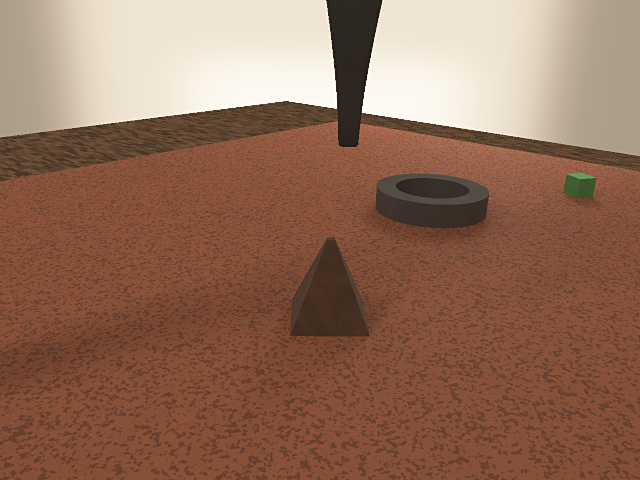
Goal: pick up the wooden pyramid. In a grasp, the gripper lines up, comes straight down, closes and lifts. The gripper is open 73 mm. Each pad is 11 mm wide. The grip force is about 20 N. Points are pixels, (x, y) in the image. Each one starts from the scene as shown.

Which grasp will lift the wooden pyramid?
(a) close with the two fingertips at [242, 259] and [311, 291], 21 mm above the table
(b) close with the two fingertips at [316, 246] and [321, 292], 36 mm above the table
(b)

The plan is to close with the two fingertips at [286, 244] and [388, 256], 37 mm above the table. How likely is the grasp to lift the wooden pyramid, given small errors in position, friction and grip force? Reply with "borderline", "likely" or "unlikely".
unlikely

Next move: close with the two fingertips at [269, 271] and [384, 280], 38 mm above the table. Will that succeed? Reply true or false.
false

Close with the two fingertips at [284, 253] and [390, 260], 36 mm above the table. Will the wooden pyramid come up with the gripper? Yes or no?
No

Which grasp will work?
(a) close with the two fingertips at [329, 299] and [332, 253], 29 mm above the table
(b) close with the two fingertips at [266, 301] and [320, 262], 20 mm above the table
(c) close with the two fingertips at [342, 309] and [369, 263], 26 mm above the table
(a)

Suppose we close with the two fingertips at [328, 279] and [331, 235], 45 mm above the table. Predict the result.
It's held firmly, and lifts cleanly.

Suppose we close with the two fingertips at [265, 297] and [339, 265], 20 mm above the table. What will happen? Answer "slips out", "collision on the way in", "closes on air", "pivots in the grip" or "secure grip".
slips out
